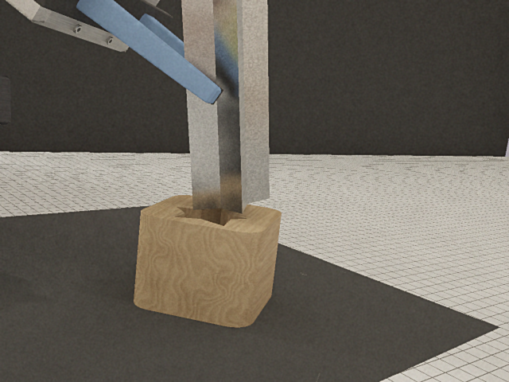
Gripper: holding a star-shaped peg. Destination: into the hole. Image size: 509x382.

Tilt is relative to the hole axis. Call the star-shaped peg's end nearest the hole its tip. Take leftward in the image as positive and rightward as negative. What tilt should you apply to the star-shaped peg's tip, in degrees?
7.8°
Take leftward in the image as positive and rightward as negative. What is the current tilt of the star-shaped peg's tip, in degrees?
-7.8°
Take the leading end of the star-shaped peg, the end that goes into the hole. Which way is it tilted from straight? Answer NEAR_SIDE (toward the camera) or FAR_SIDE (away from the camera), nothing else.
FAR_SIDE
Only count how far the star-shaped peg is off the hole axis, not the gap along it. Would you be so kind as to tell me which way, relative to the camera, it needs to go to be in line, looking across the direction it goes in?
Toward the camera
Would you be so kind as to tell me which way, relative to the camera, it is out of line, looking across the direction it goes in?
Away from the camera
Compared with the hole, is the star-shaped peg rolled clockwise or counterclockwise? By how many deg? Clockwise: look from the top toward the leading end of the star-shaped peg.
Clockwise, 0.2 degrees
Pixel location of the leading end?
(227, 199)
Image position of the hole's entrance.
(209, 213)
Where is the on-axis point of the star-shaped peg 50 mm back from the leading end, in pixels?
(224, 107)
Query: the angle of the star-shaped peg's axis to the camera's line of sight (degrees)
69.8 degrees
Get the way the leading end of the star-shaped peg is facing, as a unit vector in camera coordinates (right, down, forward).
[0.02, 0.94, 0.33]
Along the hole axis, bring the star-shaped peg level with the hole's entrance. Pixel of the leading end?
(226, 210)
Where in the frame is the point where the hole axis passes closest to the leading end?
(210, 202)
